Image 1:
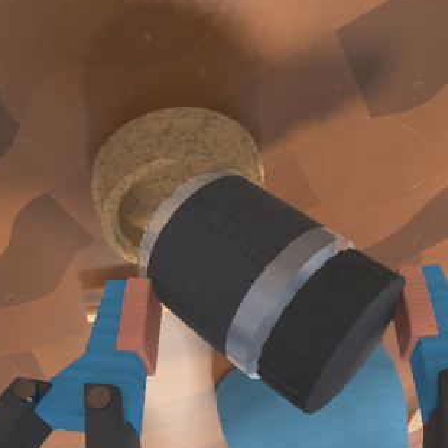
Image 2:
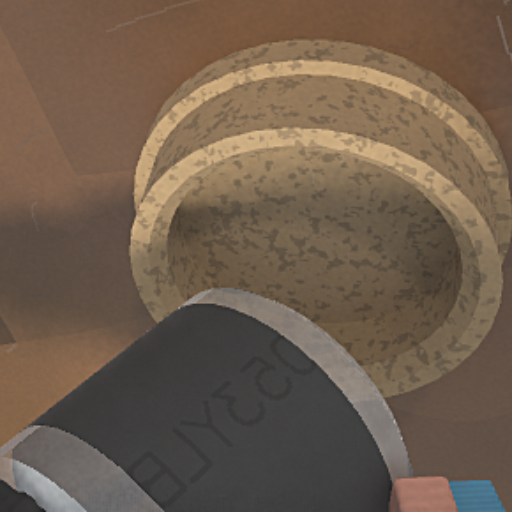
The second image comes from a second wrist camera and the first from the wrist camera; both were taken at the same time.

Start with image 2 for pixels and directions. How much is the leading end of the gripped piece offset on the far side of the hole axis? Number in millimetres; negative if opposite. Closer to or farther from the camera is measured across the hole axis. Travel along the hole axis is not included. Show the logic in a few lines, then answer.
Image 2: leading end at [293, 408], hole at [308, 277]
Image 1: leading end at [191, 230], hole at [186, 218]
Let g be the gap along the axis, d the offset away from image 2's camera, and s the offset to the right in image 2
s ≈ 0.0 mm
In image 2 it looks 15.6 mm out along the axis: 0.69 g + 0.72 d = 15.6
In image 1 it looks 3.0 mm out along the axis: 0.74 g - 0.67 d - 0.02 s = 3.0
Solving: g = 12.7 mm, d = 9.5 mm
So: 9.5
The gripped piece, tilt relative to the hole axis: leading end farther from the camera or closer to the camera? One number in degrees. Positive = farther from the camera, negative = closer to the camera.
0
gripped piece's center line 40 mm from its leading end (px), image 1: [325, 326]
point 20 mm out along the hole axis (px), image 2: [293, 404]
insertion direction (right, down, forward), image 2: [0.22, -0.54, 0.81]
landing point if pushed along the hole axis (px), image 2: [302, 330]
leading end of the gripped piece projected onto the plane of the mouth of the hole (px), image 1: [182, 193]
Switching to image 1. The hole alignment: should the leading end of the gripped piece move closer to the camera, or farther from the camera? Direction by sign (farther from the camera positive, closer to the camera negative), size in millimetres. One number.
9.5
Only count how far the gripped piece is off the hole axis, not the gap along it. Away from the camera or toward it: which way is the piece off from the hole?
toward
